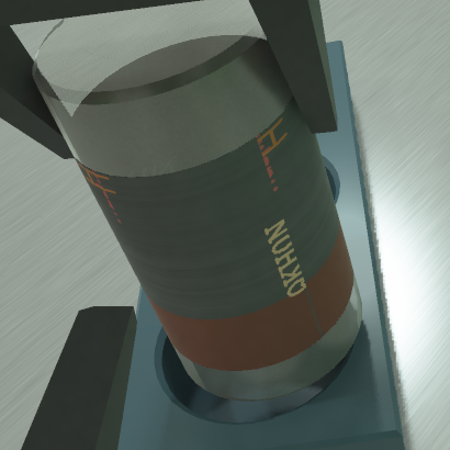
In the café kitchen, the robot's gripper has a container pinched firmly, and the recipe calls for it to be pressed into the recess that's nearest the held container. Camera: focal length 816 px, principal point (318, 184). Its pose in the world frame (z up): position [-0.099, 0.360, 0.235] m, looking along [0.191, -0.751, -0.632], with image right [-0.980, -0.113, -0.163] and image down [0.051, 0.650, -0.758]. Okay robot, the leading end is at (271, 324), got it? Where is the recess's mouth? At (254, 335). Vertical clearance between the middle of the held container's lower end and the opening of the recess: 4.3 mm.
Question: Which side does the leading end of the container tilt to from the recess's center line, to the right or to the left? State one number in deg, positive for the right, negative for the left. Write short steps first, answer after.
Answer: Leading end at (271, 324)
50 mm back along its center line: (226, 211)
If it were straight, that would be at (235, 210)
The difference has a component of 9.3 px to the left
At about 3.55 px/mm, that's 9.3 / 3.55 = 2.6 mm
Its tail end leans asin(2.6 / 50) = 3° that way, so its leading end points to the right
Answer: +3

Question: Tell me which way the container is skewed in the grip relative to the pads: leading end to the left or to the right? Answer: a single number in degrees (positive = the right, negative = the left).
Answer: +3

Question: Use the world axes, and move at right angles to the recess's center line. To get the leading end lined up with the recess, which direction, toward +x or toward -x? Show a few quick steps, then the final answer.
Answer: Move to the right ≈ -6.1 mm, along [-0.92, -0.39, 0.00]
Move further from the camera ≈ 2.0 mm, along [0.39, -0.92, 0.00]
x: -6.1 × -0.92 + 2.0 × 0.39 = 6.4 mm
Answer: +x

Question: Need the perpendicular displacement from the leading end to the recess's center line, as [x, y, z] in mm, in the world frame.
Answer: [6.4, 0.6, 0.0]

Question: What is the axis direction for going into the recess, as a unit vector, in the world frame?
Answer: [0.00, 0.00, -1.00]

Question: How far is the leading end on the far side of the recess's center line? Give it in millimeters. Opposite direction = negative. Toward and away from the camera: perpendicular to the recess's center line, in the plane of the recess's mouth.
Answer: -2.0

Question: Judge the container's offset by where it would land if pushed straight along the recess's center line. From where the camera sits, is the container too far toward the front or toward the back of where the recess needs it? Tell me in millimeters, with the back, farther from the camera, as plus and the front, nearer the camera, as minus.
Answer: -2.0 mm

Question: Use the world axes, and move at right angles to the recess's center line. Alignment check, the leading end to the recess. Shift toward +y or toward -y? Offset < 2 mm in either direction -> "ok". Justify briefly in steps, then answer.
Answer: Move to the right ≈ -6.1 mm, along [-0.92, -0.39, 0.00]
Move further from the camera ≈ 2.0 mm, along [0.39, -0.92, 0.00]
y: -6.1 × -0.39 + 2.0 × -0.92 = 0.5 mm
Answer: ok

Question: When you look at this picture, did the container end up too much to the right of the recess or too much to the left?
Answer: right

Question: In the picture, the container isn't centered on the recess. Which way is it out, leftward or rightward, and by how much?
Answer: Rightward, 6.1 mm

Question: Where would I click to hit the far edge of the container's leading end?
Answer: (252, 268)

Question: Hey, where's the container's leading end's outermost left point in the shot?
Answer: (187, 356)

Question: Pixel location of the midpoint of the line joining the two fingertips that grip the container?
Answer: (198, 140)

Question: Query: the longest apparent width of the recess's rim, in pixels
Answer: 195 px

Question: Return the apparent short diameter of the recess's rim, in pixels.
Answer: 145 px

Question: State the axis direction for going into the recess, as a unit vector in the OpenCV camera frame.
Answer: [0.16, 0.76, 0.63]

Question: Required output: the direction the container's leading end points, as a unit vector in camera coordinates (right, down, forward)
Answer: [0.22, 0.75, 0.63]

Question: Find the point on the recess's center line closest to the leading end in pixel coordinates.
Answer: (251, 326)

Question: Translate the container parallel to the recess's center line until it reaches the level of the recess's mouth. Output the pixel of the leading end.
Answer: (273, 333)
